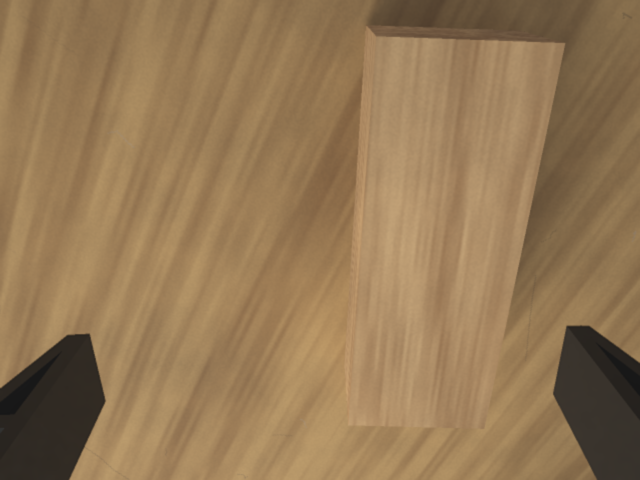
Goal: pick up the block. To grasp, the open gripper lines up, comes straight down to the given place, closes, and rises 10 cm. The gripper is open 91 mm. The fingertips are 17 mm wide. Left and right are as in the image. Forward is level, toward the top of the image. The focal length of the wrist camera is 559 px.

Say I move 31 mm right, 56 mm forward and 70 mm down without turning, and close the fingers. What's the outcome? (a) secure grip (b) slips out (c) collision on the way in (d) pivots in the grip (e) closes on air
a

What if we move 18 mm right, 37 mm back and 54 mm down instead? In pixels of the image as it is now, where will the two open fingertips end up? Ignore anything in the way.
(239, 353) and (530, 348)

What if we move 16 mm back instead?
(110, 428) and (545, 421)

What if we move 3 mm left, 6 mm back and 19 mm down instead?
(119, 338) and (510, 331)

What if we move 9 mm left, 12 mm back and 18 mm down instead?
(95, 359) and (482, 353)

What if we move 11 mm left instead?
(44, 368) and (505, 361)
